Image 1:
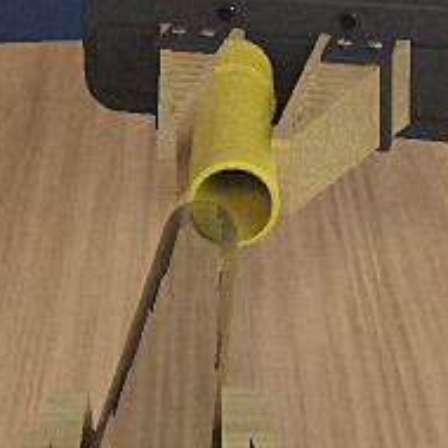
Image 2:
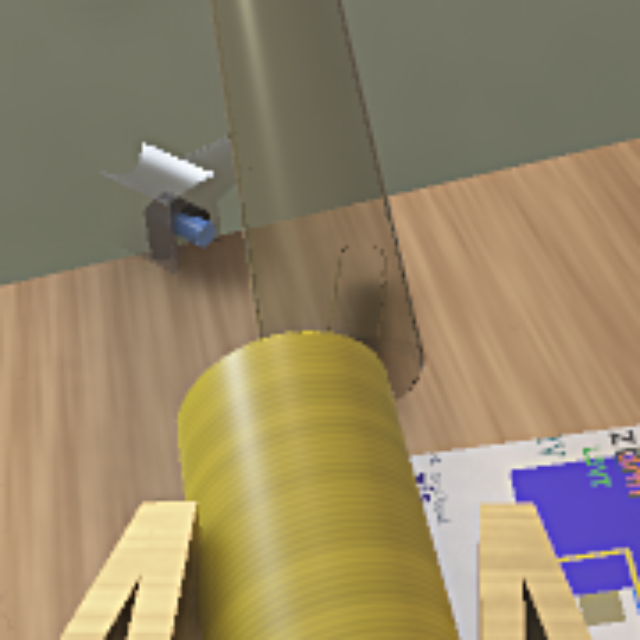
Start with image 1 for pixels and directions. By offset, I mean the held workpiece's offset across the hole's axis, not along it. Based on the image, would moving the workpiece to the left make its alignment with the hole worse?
Yes
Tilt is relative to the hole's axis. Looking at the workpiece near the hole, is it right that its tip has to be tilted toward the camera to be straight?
Yes
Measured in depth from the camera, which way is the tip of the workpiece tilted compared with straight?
Away from the camera
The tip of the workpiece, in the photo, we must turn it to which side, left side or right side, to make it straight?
left
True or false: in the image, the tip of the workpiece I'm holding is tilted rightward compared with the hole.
True
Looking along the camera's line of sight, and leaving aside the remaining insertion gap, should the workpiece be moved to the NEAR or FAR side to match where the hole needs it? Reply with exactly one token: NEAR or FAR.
NEAR
